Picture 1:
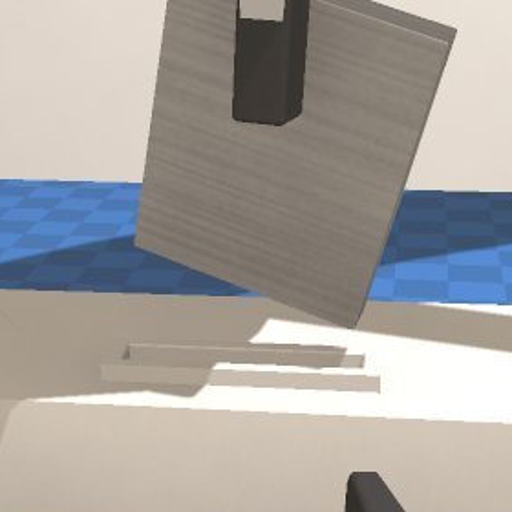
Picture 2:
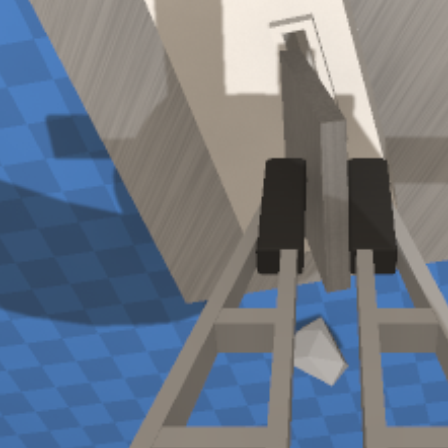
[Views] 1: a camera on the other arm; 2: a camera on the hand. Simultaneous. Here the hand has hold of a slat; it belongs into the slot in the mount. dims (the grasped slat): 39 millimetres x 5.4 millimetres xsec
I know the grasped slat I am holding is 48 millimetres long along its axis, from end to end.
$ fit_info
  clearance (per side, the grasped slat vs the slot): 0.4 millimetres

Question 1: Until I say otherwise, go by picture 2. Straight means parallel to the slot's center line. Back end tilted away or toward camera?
toward
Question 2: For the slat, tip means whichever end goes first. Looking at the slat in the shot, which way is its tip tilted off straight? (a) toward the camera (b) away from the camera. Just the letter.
b
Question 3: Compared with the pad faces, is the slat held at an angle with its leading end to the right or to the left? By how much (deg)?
13° left
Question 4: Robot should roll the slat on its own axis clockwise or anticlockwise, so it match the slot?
anticlockwise
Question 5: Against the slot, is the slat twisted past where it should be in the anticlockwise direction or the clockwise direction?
clockwise
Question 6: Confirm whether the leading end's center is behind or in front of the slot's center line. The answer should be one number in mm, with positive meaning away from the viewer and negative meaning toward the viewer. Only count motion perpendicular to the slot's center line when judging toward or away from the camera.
1
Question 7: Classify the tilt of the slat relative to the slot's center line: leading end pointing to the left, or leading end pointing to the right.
Left
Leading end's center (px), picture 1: [247, 279]
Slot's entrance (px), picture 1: [242, 355]
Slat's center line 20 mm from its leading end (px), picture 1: [271, 174]
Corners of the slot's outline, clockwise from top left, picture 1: [128, 344], [363, 353], [363, 368], [121, 358]
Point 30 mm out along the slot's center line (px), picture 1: [241, 174]
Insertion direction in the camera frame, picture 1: [0.02, 0.89, 0.46]
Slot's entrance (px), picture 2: [310, 89]
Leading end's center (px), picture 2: [293, 118]
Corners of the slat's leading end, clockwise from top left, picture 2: [279, 50], [299, 48], [305, 182], [286, 185]
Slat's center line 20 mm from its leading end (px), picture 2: [308, 150]
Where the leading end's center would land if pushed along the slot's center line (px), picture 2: [294, 92]
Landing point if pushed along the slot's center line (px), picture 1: [247, 344]
